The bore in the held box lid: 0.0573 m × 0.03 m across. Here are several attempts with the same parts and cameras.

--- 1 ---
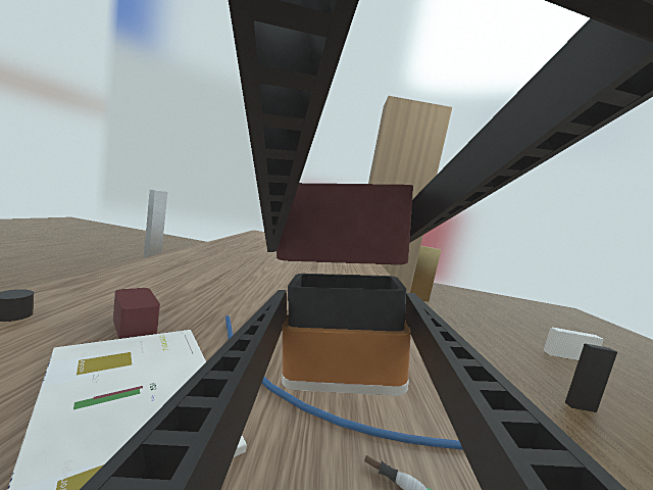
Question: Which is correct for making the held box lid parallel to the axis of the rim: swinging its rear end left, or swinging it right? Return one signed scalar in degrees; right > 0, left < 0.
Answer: -0.4

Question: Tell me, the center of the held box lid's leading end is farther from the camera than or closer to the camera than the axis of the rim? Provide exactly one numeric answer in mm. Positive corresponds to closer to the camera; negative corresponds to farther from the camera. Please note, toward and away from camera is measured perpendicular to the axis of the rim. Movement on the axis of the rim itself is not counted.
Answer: 0.0

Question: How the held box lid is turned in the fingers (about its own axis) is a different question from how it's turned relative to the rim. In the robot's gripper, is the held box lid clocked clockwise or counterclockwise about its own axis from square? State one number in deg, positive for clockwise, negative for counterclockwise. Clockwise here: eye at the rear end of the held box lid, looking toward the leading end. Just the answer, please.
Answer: 23.1
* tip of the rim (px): [346, 281]
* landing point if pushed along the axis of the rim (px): [341, 280]
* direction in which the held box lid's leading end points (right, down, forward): [-0.02, 0.99, 0.15]

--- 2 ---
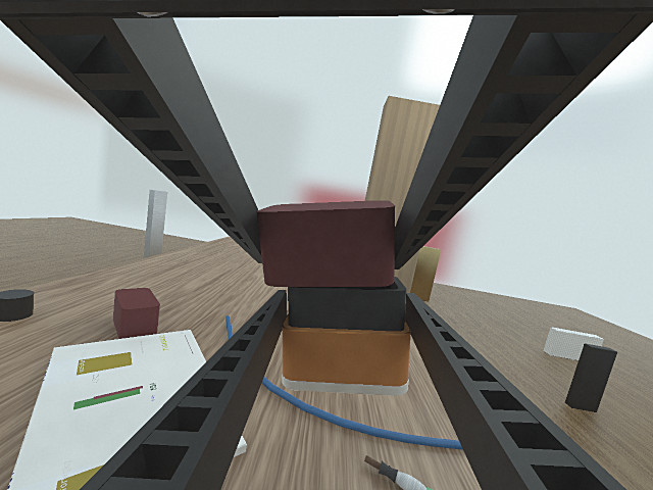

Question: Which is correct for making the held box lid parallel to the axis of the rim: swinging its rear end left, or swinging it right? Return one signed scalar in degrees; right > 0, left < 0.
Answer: 3.3

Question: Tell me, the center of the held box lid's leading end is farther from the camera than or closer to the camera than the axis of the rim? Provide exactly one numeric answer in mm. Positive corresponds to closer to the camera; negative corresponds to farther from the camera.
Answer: 0.5

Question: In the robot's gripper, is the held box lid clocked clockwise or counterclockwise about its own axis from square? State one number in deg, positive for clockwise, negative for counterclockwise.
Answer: 2.8
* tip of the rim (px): [346, 281]
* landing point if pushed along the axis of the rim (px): [329, 280]
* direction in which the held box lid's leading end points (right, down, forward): [0.05, 0.97, 0.24]

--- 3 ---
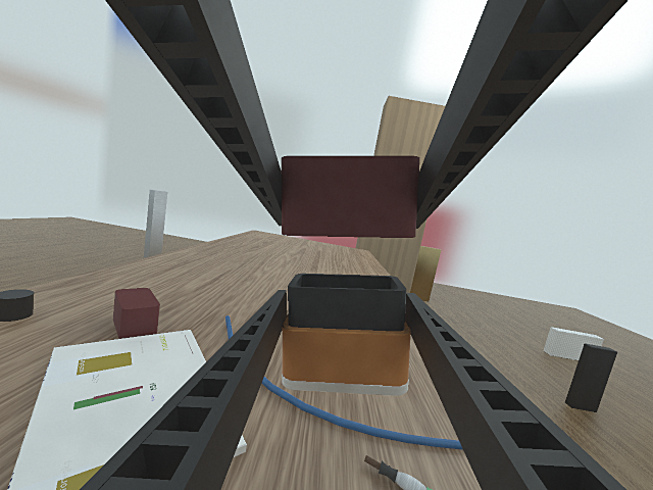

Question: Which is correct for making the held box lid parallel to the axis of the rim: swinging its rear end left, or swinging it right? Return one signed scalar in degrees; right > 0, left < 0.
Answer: 0.0

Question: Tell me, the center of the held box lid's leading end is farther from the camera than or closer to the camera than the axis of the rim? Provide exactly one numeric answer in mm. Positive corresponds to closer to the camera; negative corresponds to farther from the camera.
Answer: 0.0

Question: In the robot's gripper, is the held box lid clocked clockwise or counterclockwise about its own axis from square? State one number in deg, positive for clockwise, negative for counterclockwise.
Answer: 0.0
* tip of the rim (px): [346, 281]
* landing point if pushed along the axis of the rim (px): [346, 281]
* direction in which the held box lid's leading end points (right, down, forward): [-0.01, 0.99, 0.13]

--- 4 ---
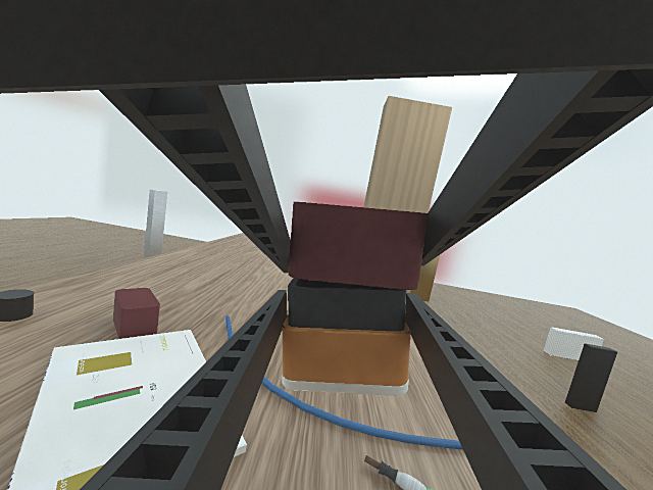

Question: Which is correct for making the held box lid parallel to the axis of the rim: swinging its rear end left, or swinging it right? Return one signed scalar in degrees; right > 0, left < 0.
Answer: -4.3

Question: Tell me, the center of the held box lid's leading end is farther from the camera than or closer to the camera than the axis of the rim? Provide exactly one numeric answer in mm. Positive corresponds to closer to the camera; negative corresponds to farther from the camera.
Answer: -0.4

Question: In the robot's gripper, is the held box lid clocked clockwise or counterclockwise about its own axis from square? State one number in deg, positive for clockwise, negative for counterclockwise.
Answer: 4.6
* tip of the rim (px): [346, 281]
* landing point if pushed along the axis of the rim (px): [351, 281]
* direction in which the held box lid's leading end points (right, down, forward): [-0.09, 0.99, 0.13]
